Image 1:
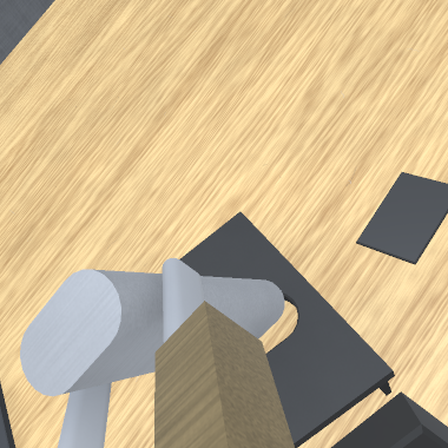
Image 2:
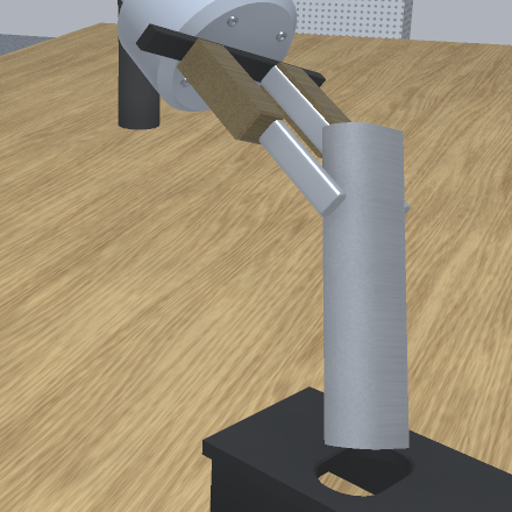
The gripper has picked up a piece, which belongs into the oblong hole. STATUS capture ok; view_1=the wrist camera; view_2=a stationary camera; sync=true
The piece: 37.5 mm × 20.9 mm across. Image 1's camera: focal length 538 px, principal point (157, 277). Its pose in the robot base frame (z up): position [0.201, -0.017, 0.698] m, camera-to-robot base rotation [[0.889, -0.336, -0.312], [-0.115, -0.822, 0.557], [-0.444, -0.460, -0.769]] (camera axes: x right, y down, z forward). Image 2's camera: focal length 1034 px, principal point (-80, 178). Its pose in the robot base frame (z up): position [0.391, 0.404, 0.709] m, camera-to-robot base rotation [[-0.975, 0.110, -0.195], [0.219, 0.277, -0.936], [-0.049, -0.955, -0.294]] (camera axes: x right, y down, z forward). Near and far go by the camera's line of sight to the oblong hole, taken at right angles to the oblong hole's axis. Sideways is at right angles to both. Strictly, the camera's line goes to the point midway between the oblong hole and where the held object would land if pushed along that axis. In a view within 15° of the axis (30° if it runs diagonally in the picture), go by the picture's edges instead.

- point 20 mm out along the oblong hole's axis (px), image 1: (241, 310)
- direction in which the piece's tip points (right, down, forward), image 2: [-0.05, 0.99, -0.14]
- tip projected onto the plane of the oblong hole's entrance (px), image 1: (256, 325)
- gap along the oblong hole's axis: 10.7 mm
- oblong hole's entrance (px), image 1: (255, 328)
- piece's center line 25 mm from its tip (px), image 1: (226, 318)

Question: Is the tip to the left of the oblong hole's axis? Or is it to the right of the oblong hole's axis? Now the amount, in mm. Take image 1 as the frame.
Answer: 0.6 mm right

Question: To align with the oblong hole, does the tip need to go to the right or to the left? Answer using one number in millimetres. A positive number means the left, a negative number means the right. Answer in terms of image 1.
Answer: 0.6
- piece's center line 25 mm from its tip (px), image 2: (366, 379)
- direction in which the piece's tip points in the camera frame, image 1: [0.52, 0.02, 0.86]
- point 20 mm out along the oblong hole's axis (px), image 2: (368, 421)

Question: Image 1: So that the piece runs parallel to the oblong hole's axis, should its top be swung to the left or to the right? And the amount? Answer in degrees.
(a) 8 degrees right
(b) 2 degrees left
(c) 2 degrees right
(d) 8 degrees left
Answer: a

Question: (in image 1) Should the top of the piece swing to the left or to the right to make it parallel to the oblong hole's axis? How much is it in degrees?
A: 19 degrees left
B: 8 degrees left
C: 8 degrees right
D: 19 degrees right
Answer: C
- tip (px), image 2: (366, 445)

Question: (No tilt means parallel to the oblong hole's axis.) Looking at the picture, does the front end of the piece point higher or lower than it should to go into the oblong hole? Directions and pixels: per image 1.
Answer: higher

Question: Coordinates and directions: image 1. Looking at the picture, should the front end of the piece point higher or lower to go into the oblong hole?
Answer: lower
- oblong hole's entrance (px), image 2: (364, 467)
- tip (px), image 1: (248, 316)
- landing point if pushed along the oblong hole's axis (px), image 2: (364, 469)
